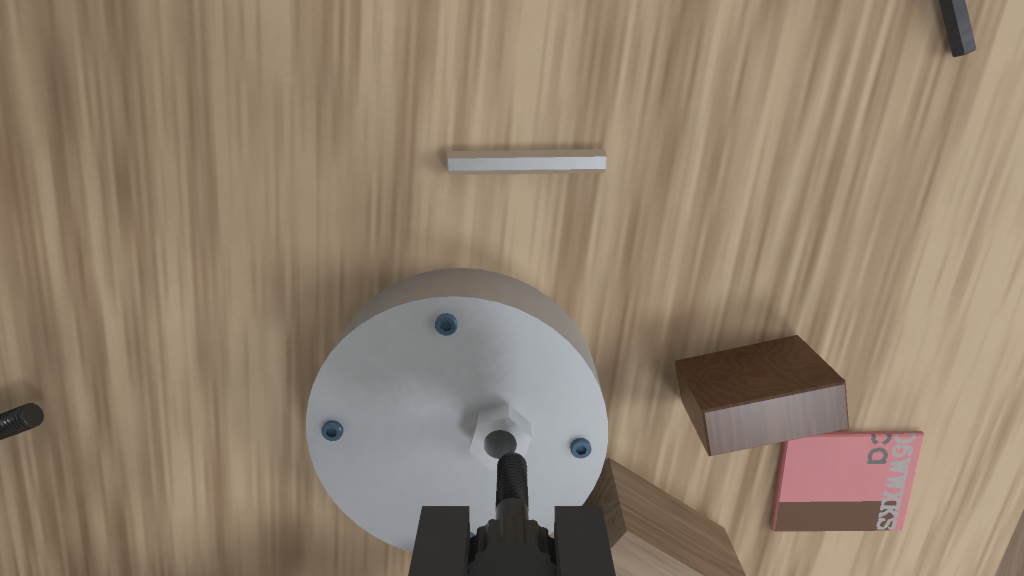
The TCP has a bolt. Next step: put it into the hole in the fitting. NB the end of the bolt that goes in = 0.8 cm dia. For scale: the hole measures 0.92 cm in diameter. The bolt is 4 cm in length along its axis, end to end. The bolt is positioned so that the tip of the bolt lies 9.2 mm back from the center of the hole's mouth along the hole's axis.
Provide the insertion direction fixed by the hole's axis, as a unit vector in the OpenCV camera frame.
[0.00, -0.33, 0.94]
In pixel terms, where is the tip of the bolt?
(512, 464)
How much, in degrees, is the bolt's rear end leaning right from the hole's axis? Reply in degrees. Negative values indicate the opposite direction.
0
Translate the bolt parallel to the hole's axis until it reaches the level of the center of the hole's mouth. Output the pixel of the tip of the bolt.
(512, 445)
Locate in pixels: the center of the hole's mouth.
(500, 444)
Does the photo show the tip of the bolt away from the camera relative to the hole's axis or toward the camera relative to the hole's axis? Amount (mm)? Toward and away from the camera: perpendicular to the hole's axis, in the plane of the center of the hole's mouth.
away, 0.1 mm
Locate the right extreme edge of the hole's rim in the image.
(516, 444)
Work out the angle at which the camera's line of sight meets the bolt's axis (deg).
34°
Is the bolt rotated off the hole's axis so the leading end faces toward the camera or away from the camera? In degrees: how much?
0°
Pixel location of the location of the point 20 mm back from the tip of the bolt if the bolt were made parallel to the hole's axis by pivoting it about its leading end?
(512, 514)
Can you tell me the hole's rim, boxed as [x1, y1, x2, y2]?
[483, 430, 516, 458]
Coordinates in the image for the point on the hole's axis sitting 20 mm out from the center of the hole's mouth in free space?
(498, 489)
